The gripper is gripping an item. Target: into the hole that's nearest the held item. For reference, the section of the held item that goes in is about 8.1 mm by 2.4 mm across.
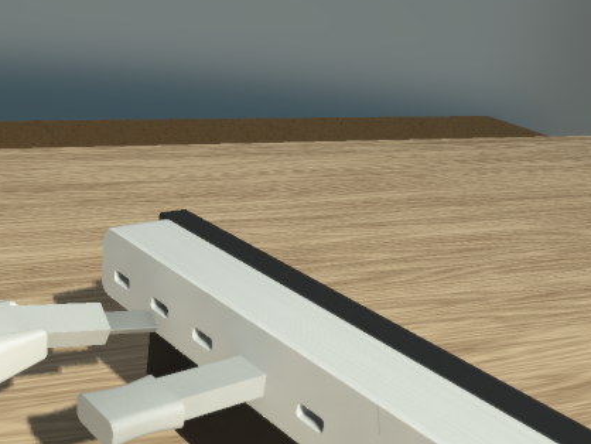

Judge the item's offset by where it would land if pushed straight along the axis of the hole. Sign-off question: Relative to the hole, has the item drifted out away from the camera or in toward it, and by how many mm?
Out away from the camera, 1.5 mm

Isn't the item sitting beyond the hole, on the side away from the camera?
Yes

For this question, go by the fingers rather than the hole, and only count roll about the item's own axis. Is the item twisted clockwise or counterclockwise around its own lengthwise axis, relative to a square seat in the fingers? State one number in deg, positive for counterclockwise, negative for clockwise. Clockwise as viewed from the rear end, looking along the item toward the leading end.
-23

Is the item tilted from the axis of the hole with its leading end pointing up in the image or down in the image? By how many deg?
9° down

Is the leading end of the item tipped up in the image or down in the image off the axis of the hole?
down

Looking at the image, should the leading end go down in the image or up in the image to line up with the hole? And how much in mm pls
3.9 mm up

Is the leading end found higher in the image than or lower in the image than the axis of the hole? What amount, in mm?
3.9 mm lower

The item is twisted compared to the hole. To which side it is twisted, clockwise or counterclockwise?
Clockwise

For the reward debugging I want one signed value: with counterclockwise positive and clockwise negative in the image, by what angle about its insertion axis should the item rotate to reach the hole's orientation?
22°

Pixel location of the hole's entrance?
(159, 307)

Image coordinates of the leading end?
(152, 320)

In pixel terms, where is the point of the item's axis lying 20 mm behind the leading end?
(96, 323)

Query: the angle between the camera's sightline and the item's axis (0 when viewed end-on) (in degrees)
64

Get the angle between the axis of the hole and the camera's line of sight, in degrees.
58

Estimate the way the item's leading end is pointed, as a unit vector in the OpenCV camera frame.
[0.90, -0.02, 0.44]

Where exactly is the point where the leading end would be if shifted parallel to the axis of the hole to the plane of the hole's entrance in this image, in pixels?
(159, 319)
